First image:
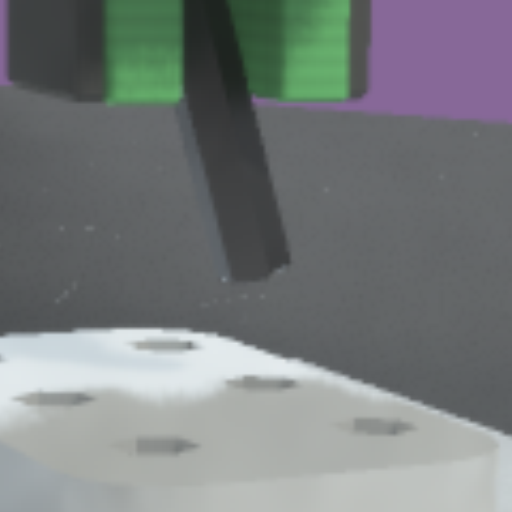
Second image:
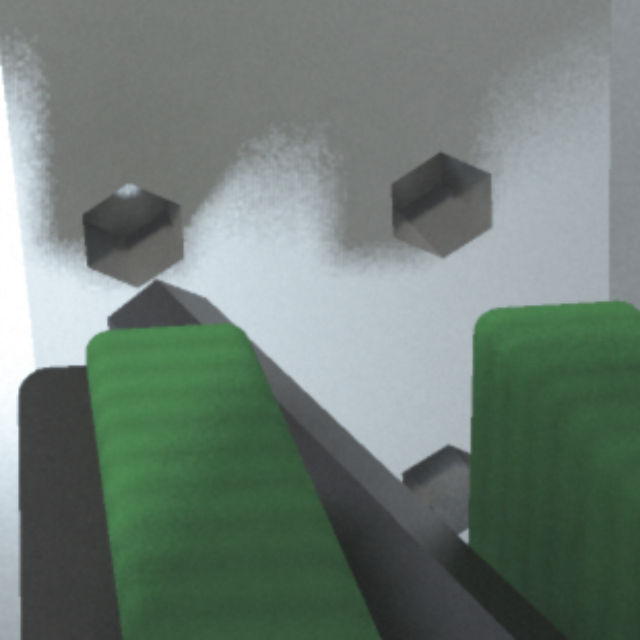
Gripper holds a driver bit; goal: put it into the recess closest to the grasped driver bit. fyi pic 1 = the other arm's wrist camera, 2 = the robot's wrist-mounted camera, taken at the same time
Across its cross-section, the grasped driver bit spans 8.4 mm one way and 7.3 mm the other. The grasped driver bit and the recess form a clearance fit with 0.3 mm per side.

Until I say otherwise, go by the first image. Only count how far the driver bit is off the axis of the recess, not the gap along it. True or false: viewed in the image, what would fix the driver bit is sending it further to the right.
True
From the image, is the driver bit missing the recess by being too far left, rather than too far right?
Yes
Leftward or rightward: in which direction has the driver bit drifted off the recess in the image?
Leftward
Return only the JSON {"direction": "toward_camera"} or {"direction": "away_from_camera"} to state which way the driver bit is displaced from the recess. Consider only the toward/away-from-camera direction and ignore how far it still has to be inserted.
{"direction": "away_from_camera"}
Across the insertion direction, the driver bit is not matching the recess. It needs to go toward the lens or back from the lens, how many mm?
Toward the lens, 2 mm.
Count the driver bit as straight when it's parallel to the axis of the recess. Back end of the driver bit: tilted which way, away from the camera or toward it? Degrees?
Toward the camera, 7°
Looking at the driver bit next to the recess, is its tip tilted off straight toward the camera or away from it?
Its tip is tilted off away from the camera.
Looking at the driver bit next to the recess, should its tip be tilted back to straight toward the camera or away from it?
Its tip should be tilted back toward the camera.
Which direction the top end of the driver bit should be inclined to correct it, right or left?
It should be inclined to the right.
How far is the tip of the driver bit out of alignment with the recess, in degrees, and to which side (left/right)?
14 degrees, right
